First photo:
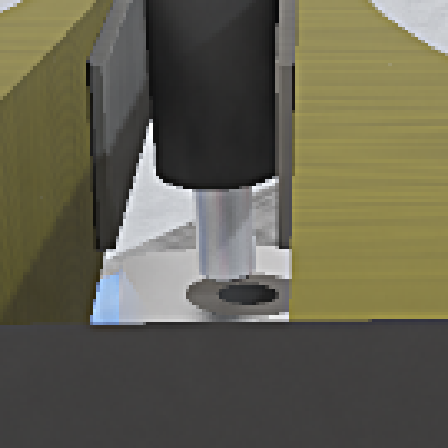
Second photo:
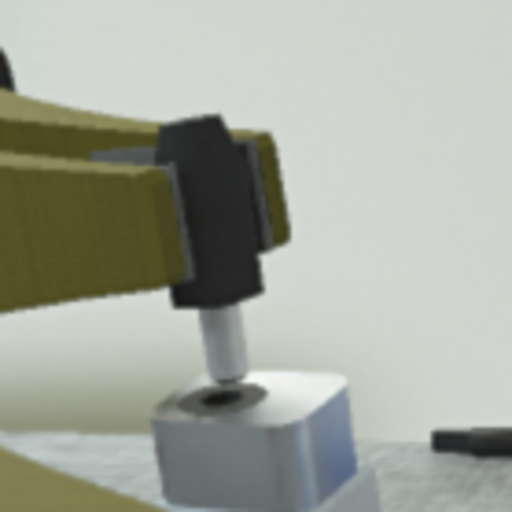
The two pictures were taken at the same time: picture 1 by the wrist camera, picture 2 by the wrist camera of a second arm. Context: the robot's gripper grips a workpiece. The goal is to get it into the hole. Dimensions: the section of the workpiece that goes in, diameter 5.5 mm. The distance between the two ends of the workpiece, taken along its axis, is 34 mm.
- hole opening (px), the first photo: [248, 294]
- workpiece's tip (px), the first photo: [227, 275]
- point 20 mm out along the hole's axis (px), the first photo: [254, 89]
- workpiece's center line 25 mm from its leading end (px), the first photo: [212, 20]
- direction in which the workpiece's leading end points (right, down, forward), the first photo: [0.02, 0.95, 0.31]
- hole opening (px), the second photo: [222, 398]
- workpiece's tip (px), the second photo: [230, 380]
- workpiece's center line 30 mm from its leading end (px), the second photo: [195, 153]
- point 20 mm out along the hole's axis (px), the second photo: [199, 253]
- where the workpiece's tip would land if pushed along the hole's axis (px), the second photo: [232, 393]
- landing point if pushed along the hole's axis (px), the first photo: [227, 294]
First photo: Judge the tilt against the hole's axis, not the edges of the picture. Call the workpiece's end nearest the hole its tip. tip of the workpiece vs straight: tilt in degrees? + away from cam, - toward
+5°
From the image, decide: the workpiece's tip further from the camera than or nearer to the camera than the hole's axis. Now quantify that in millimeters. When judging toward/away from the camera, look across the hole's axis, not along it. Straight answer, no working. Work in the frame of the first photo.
nearer, 0.1 mm
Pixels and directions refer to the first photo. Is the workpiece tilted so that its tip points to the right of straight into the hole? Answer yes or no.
yes
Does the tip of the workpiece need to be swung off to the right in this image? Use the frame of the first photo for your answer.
No.
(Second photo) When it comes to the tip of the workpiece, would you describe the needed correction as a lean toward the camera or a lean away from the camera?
Away
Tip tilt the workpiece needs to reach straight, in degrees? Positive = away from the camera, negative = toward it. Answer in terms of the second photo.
+7°
